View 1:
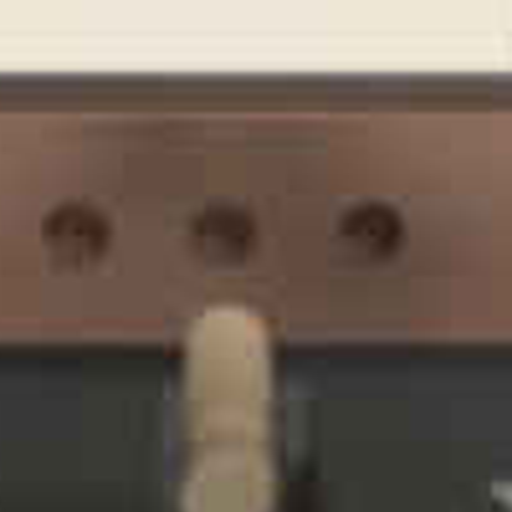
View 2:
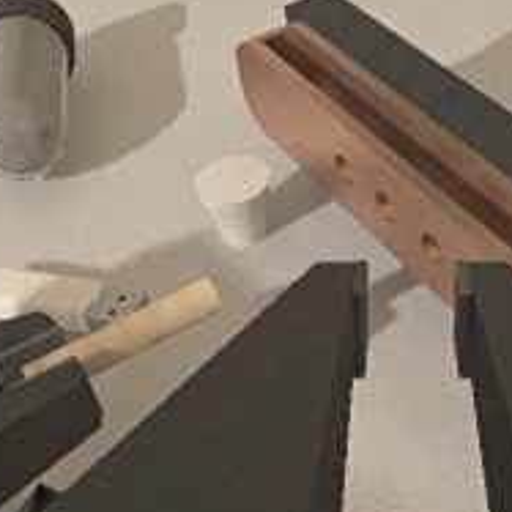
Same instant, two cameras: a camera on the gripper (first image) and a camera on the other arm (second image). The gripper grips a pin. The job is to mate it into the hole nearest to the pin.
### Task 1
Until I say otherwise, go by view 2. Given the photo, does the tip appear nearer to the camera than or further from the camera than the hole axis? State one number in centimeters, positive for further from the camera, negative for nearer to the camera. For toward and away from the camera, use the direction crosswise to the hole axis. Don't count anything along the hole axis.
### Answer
0.02
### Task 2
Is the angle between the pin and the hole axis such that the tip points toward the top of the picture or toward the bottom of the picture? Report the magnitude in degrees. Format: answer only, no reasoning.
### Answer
0 deg
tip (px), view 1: (226, 344)
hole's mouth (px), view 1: (223, 235)
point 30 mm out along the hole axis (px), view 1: (226, 302)
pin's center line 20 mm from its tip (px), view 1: (229, 412)
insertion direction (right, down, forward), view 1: [0.00, -0.31, 0.95]
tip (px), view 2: (212, 294)
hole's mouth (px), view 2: (385, 208)
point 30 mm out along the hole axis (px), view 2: (272, 264)
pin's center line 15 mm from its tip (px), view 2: (148, 326)
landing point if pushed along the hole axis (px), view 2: (385, 208)
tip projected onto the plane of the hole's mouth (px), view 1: (222, 235)
